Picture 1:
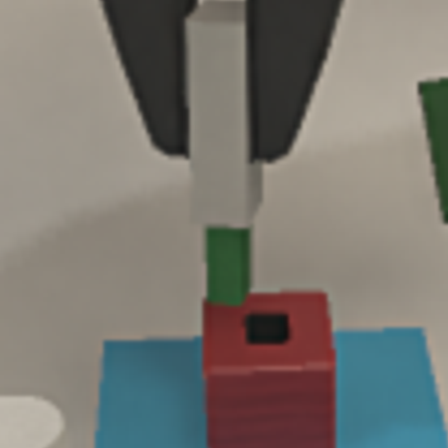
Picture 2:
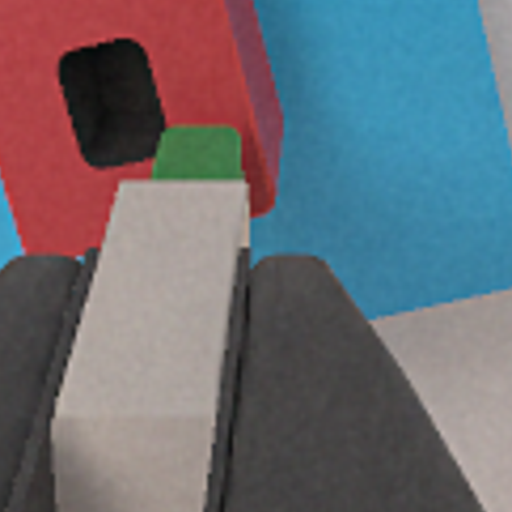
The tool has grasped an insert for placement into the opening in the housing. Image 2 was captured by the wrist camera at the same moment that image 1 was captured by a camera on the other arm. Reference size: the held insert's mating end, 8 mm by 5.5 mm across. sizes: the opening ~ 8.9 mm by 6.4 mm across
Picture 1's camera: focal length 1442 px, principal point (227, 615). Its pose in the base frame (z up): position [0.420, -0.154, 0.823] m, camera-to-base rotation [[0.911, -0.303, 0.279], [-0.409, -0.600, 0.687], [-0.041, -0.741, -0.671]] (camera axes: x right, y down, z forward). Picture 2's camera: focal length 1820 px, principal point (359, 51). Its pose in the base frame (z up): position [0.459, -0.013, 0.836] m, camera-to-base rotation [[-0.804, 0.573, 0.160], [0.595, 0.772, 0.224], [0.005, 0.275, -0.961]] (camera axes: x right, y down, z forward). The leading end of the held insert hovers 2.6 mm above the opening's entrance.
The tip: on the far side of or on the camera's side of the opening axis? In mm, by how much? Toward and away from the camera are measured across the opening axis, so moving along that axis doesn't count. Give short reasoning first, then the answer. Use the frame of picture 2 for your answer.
Picture 2: tip at (202, 177), opening at (113, 104)
Picture 1: tip at (230, 293), opening at (267, 328)
Let g be the gap along the axis, d the offset away from picture 2's camera, and s the offset to the right in picture 2
s ≈ 7.3 mm
In picture 2 it looks 2.3 mm out along the axis: 0.33 g + 0.94 d - 0.08 s = 2.3
In picture 1 it looks 5.1 mm out along the axis: 0.86 g + 0.44 d + 0.26 s = 5.1
Solving: g = 2.6 mm, d = 2.1 mm
Answer: 2.1 mm to the far side
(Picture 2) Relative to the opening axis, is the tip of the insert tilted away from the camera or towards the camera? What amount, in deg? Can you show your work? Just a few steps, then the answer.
If it were straight, the insert would be seen about 20° from end-on
It's seen about 25° from end-on
Its rear end leans 25 - 20 = 5° away from the camera, so its tip points towards the camera
Answer: 5° towards
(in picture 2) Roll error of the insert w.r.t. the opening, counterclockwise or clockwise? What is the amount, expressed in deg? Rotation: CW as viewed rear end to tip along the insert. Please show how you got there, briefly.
Across its tip, its midline runs from (162, 177) to (242, 177)
Matched to the opening, that would run from (163, 186) to (241, 169)
So it's rolled about 13° clockwise
Answer: 13° clockwise
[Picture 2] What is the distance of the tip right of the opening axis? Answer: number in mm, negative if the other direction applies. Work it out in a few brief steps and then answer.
Tip at (202, 177), opening at (113, 104)
Gap along the axis ≈ 2.6 mm
Pushed straight in, it lands at (205, 164)
Its miss has a component of 105.6 px right
Scale that way ≈ 14.48 px/mm
Offset = 105.6 / 14.48 = 7.3 mm
Answer: 7.3
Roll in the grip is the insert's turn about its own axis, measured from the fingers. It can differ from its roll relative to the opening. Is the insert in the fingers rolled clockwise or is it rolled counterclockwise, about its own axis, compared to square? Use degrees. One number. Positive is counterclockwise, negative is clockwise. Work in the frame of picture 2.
0
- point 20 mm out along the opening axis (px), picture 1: (263, 196)
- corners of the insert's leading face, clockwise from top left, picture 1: (217, 280), (254, 282), (243, 306), (205, 303)
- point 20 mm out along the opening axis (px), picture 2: (70, 209)
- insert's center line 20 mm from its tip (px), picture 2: (174, 323)
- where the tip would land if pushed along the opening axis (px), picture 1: (230, 309)
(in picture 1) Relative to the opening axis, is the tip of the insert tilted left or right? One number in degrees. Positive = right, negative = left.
-1
